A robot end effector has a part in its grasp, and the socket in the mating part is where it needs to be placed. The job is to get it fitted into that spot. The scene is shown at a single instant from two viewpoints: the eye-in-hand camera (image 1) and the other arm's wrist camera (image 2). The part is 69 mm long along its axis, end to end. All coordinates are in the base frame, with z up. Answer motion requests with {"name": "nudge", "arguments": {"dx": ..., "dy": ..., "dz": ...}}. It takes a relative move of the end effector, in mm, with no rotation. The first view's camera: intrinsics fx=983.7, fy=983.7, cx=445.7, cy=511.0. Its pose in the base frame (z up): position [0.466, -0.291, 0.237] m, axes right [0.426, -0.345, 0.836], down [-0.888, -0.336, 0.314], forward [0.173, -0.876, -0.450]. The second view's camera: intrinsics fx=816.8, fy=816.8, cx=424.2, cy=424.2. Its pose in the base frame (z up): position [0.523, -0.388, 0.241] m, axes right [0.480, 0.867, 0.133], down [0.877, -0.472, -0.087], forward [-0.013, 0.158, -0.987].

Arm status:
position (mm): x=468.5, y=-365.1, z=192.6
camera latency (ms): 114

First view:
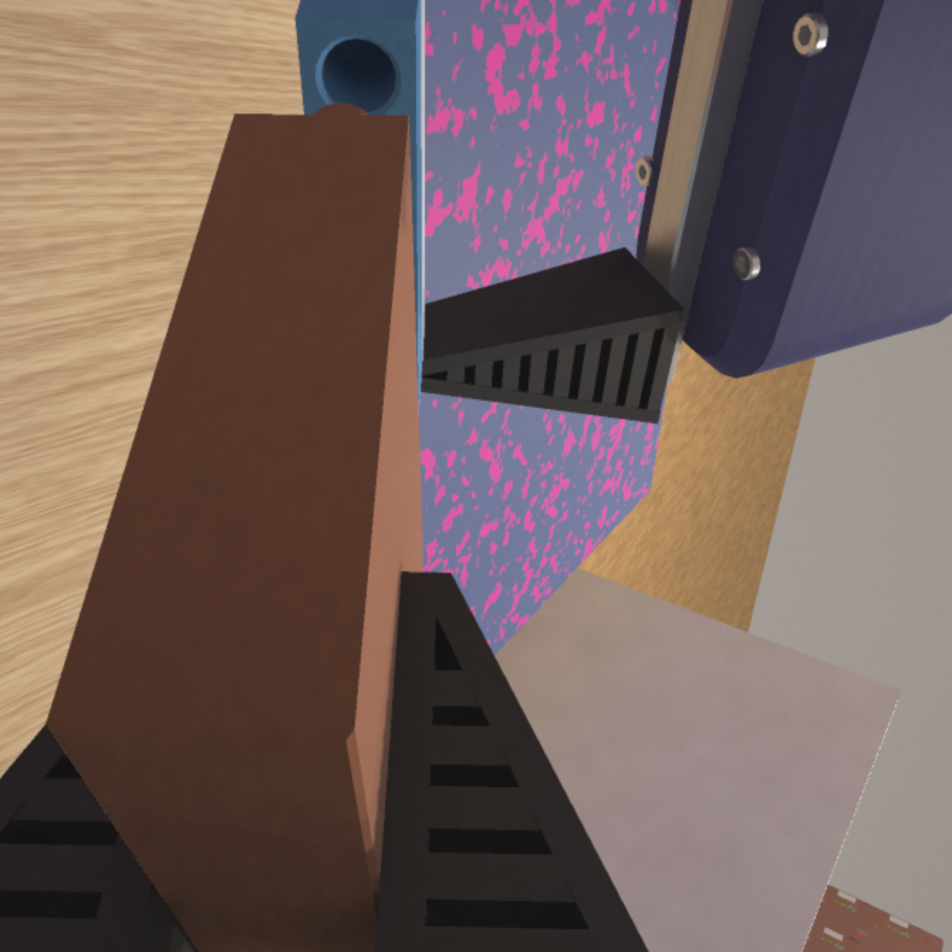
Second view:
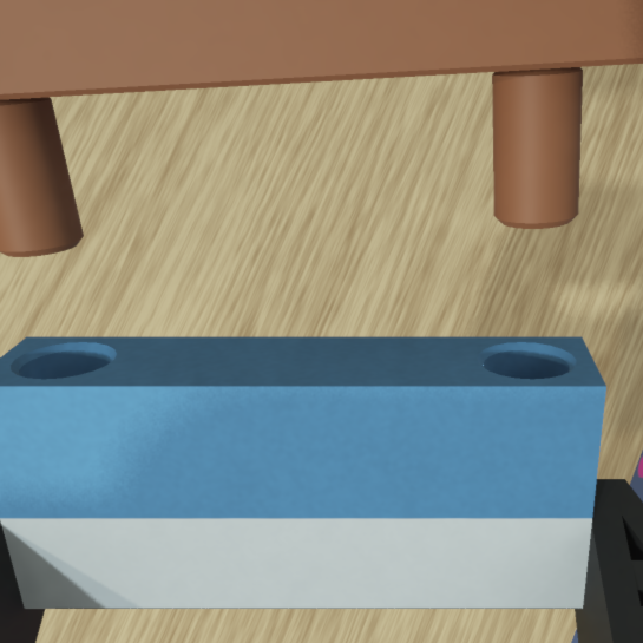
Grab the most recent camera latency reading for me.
114 ms
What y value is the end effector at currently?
-365.1 mm
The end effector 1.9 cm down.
{"name": "nudge", "arguments": {"dx": 0.0, "dy": 0.0, "dz": -19.0}}
